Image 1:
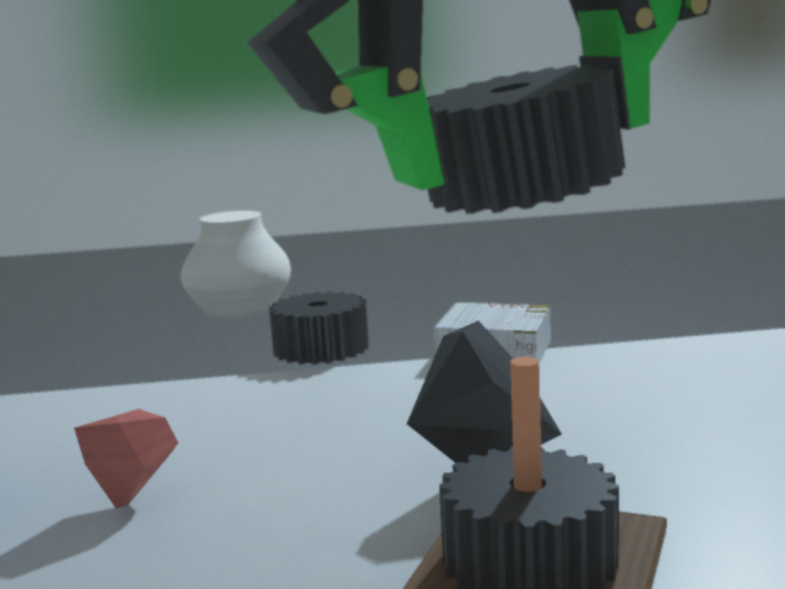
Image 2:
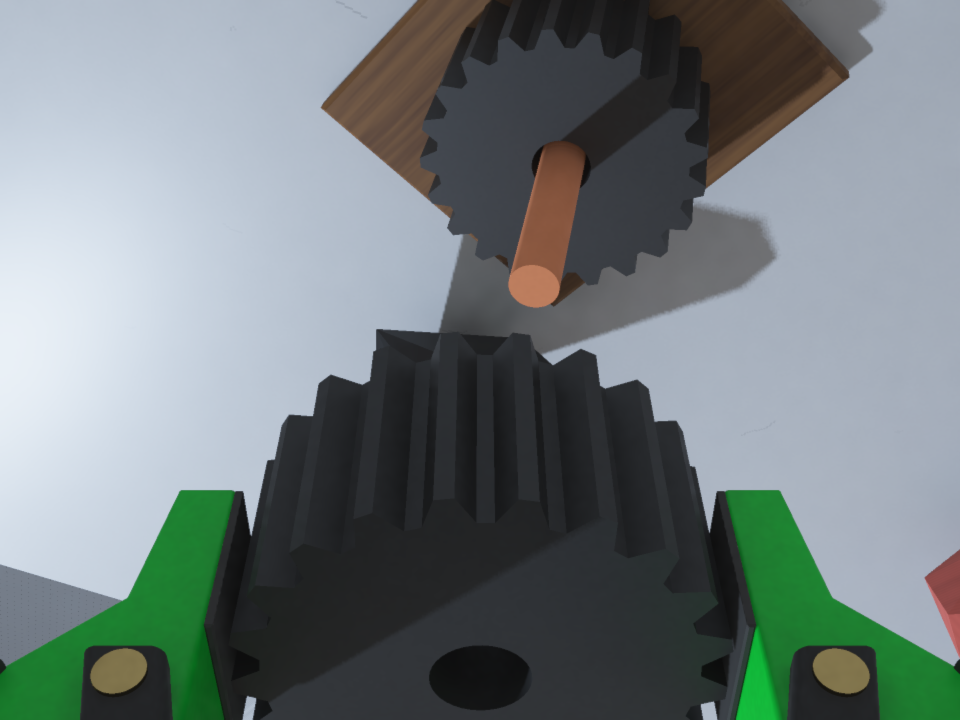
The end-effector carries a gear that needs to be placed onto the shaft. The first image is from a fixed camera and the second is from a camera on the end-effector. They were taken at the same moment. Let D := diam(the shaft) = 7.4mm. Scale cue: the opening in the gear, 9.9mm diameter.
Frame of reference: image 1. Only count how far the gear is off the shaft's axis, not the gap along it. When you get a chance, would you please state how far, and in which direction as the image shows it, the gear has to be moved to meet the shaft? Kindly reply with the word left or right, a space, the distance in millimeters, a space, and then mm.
left 1.3 mm
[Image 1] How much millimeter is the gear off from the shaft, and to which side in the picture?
1.3 mm to the right
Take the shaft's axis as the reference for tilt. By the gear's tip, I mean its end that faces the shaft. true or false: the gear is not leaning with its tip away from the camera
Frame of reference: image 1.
false
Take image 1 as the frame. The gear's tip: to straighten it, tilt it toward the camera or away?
Toward, by 6°.
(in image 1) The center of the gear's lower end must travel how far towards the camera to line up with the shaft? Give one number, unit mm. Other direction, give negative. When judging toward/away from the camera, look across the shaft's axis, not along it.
-2.8
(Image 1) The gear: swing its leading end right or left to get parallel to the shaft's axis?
Left
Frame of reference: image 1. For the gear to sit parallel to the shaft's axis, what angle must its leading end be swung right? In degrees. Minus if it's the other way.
-8
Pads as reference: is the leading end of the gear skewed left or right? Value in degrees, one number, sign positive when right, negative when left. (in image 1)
0
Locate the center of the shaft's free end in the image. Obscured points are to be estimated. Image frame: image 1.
(524, 361)
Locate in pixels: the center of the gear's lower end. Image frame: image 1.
(525, 183)
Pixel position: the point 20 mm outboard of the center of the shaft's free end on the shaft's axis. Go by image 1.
(523, 286)
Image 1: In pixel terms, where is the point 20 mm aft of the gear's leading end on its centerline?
(512, 101)
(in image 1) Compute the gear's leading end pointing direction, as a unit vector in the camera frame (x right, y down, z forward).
[0.21, 0.92, 0.32]
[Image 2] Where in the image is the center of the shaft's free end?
(533, 286)
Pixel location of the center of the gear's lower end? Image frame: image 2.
(480, 504)
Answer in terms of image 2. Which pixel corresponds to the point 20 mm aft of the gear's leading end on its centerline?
(480, 649)
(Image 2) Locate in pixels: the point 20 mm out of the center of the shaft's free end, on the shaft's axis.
(513, 374)
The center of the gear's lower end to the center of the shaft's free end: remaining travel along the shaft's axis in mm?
46.8 mm
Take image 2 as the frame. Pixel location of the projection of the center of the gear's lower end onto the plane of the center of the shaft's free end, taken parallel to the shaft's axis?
(535, 268)
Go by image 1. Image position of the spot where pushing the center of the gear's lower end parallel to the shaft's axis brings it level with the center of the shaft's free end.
(530, 364)
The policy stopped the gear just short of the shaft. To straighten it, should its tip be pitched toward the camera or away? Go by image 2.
Its tip should be pitched toward the camera.
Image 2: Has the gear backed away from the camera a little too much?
No
